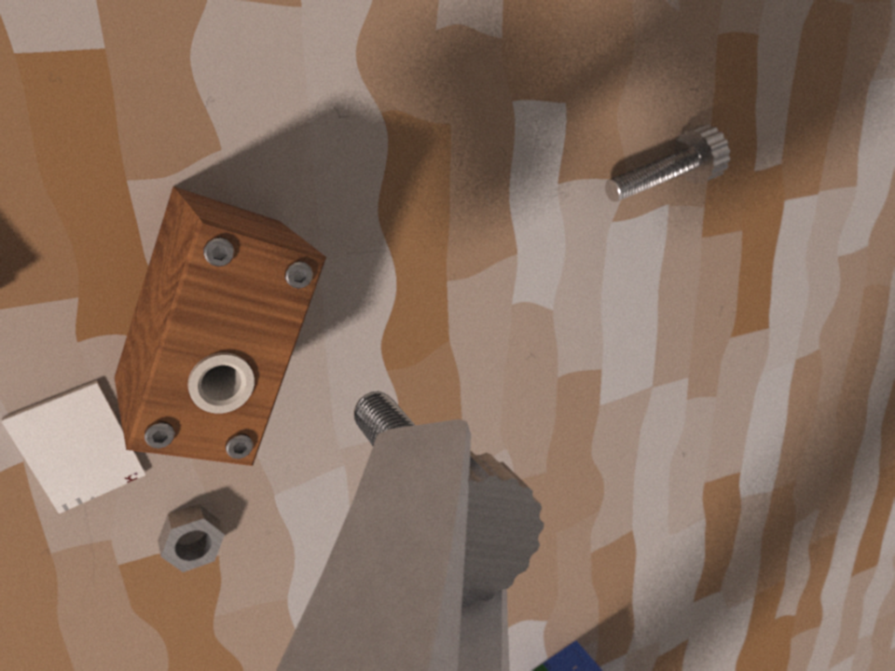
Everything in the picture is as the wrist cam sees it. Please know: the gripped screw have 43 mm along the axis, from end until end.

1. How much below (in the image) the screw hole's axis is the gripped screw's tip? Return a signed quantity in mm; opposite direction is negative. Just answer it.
-9.8
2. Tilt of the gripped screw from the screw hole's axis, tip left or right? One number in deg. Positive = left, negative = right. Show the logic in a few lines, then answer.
Tip at (373, 410)
30 mm back along its center line: (439, 492)
If it were straight, that would be at (449, 496)
The difference has a component of 10.0 px left
At about 6.43 px/mm, that's 10.0 / 6.43 = 1.6 mm
Its rear end leans asin(1.6 / 30) = 3° that way, so its tip points right
So: -3
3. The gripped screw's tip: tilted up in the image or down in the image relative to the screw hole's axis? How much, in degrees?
2° down
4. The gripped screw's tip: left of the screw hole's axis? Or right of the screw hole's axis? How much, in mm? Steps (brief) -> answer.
Tip at (373, 410), screw hole at (222, 384)
Gap along the axis ≈ 44.8 mm
Pushed straight in, it lands at (303, 329)
Its miss has a component of 86.9 px right
Scale that way ≈ 4.43 px/mm
Offset = 86.9 / 4.43 = 19.6 mm
So: 19.6 mm right
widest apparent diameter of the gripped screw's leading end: 43 px
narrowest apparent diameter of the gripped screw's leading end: 36 px
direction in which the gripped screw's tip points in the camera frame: [-0.40, -0.30, 0.86]
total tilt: 4°
